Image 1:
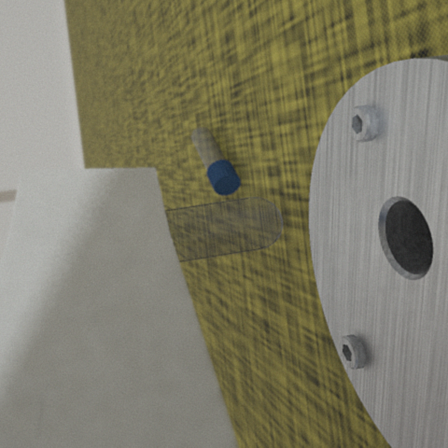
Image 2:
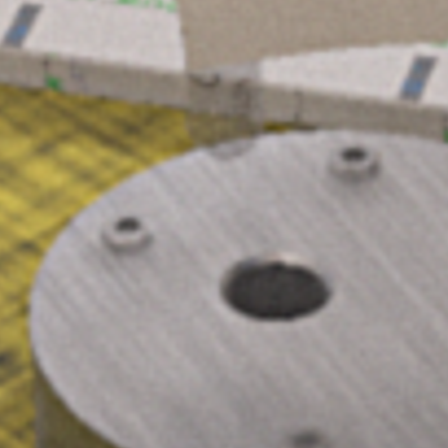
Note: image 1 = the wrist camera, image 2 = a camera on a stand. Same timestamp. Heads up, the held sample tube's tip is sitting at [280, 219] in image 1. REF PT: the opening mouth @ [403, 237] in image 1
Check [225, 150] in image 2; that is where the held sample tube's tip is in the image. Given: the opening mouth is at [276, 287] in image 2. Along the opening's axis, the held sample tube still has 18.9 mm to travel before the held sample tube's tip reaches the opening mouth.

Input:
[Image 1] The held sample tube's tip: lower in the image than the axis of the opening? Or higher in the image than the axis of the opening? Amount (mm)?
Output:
higher, 5.6 mm
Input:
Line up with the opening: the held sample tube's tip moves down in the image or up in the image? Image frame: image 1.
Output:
down
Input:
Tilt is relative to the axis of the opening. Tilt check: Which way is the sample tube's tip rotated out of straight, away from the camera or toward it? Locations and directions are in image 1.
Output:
The tip is rotated 2° toward the camera.
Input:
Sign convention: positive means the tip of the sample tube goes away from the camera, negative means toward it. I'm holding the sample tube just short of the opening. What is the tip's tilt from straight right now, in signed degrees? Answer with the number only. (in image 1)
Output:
-2
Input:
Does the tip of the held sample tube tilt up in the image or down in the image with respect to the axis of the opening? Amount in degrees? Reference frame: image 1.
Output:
up, 1°
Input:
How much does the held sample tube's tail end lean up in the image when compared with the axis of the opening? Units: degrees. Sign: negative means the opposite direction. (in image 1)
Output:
-1
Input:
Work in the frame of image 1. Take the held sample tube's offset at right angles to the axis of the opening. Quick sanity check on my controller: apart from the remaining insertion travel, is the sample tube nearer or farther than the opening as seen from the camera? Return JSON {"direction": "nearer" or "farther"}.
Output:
{"direction": "farther"}
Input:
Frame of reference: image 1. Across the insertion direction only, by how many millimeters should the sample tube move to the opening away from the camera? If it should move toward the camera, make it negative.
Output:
-2.1 mm
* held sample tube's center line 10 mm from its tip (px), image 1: [220, 228]
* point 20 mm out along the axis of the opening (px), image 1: [285, 254]
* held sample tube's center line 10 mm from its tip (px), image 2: [223, 81]
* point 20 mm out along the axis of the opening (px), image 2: [275, 150]
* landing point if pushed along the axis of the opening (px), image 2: [227, 278]
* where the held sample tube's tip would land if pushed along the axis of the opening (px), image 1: [388, 204]
